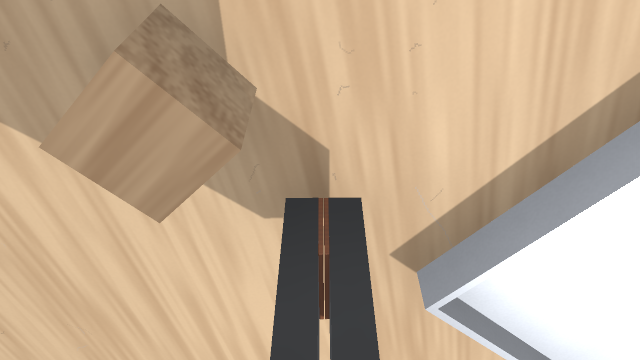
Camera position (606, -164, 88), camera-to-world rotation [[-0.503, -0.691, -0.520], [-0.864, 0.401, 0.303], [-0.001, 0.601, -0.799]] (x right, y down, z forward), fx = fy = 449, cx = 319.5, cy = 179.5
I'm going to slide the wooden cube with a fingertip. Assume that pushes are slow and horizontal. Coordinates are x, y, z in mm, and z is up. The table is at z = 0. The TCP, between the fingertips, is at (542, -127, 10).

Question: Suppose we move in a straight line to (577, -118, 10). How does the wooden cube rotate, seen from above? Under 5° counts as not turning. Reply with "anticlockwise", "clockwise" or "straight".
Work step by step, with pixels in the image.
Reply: The push goes from (323, 231) to (197, 139).
In the image, it goes mostly left.
The center of mass is at (160, 114). Projected to the push's height, it's at (163, 109).
The push's line passes through the center of mass.
Pushing left, through the center of mass, slides it with almost no turn.
Answer: straight
